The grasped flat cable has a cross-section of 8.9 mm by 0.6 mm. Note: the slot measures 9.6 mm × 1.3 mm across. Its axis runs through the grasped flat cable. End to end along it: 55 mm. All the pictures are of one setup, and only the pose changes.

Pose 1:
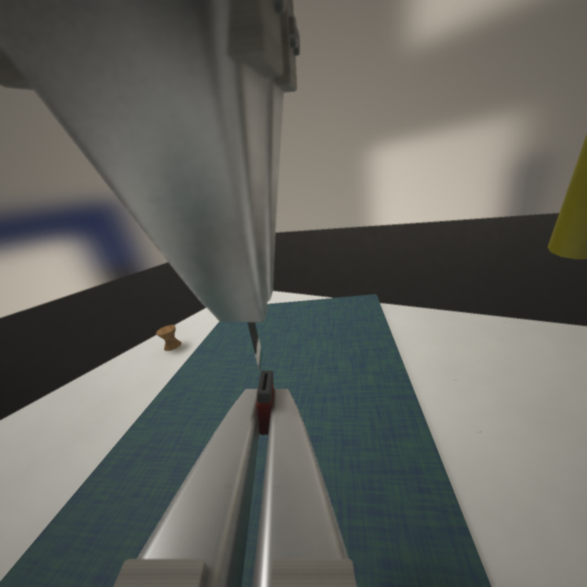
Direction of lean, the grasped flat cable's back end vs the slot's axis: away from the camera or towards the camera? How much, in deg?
13° towards
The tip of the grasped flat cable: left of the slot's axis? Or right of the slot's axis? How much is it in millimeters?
1.4 mm left
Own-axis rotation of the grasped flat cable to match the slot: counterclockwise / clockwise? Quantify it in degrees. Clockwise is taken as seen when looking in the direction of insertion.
1° clockwise
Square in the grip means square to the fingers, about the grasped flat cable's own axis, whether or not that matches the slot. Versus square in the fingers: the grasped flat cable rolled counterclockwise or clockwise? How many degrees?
7° counterclockwise
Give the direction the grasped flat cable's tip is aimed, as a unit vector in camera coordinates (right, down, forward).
[0.07, 0.81, 0.58]

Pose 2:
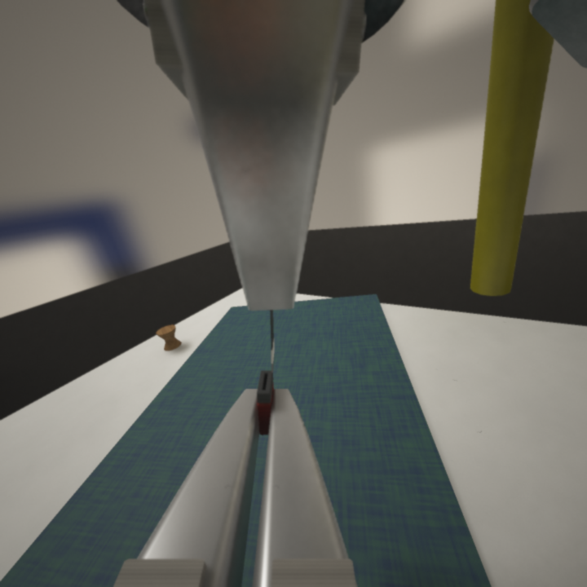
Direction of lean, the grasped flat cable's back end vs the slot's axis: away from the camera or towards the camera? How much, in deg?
3° away
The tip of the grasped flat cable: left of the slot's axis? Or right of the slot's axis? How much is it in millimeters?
3.5 mm right
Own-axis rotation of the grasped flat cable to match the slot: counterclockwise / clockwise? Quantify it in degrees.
1° clockwise
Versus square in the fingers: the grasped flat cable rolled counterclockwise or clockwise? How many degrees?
4° clockwise
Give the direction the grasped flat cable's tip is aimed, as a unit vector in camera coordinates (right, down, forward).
[0.00, 0.94, 0.33]

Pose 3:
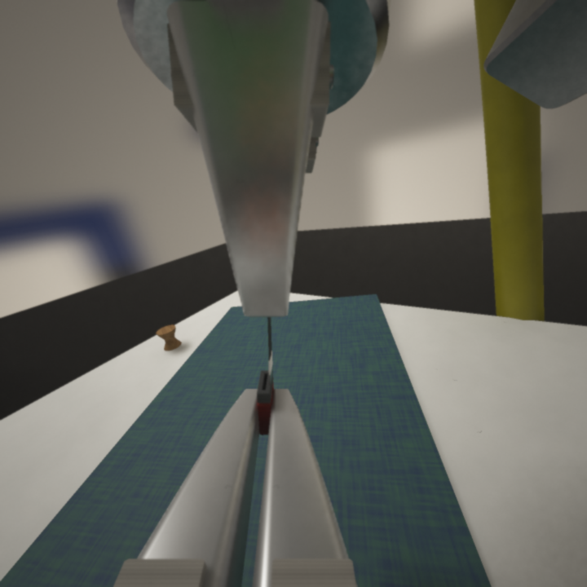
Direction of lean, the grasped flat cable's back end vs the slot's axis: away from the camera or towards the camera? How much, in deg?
12° away
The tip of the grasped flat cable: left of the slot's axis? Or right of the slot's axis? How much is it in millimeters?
2.4 mm right
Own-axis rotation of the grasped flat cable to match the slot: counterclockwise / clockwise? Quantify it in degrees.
0°
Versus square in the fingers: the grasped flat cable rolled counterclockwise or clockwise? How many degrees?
0°
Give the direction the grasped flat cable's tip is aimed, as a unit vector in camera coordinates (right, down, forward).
[0.01, 0.98, 0.18]

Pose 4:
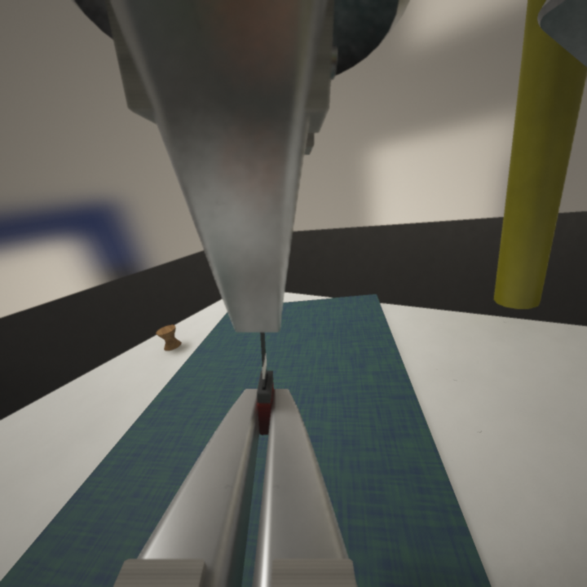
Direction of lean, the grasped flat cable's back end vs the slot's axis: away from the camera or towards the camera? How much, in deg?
0°
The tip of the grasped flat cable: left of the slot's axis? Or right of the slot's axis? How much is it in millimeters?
0.0 mm
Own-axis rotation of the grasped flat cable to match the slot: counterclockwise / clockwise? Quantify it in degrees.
0°
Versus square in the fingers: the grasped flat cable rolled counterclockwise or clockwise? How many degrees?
0°
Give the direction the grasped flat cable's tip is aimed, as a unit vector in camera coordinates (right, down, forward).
[0.00, 0.93, 0.38]

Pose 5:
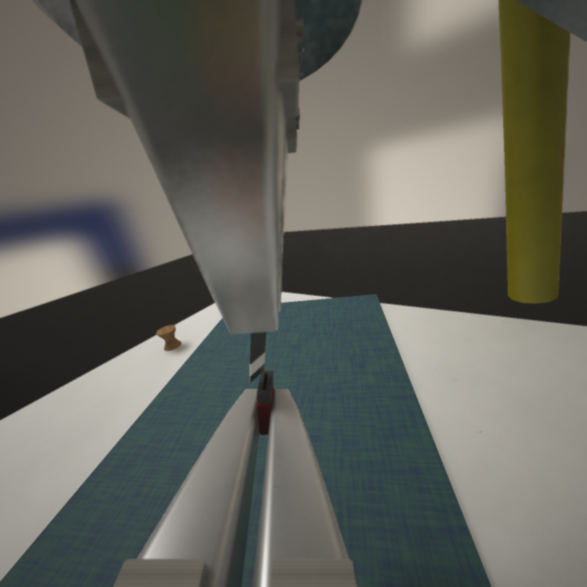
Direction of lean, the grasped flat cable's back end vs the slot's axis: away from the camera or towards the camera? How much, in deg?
6° towards
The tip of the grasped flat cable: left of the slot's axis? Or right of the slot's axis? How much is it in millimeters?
3.3 mm left
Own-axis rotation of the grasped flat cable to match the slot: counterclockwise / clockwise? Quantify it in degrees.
31° counterclockwise
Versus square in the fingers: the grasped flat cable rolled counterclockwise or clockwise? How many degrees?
30° clockwise
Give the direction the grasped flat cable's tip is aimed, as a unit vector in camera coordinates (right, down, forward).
[-0.11, 0.88, 0.46]

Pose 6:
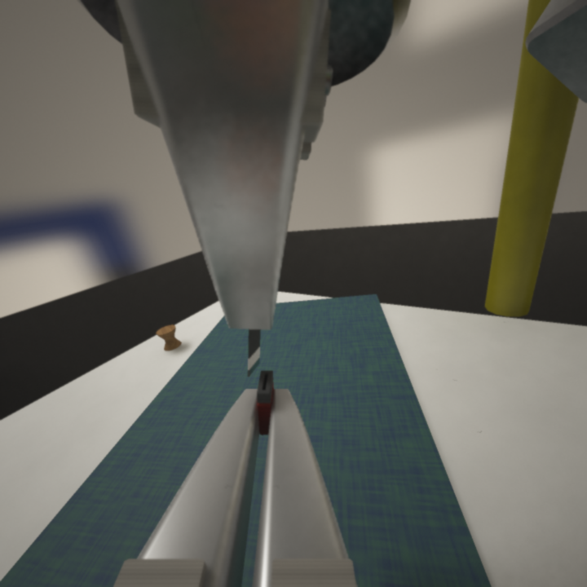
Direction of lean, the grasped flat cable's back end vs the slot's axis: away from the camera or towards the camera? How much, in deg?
6° towards
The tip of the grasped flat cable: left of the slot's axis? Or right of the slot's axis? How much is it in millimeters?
4.5 mm left
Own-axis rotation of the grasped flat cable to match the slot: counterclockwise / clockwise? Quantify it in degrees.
22° counterclockwise
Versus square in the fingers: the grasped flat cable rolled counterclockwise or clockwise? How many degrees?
22° clockwise
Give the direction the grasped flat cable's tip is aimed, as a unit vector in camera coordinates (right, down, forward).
[-0.10, 0.88, 0.46]

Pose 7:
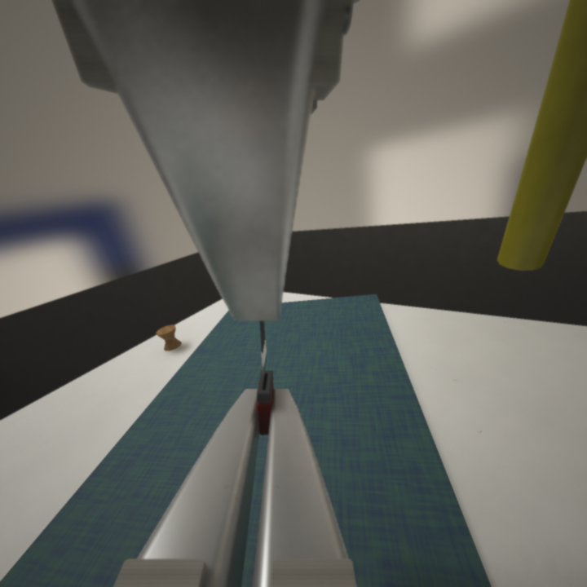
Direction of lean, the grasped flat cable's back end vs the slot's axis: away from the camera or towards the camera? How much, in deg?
0°
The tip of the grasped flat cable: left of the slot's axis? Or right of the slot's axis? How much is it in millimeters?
0.1 mm right
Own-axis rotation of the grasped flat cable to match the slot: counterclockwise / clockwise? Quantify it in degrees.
0°
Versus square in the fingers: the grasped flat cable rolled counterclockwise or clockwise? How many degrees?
0°
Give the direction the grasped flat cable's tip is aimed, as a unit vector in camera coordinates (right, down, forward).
[0.00, 0.92, 0.38]
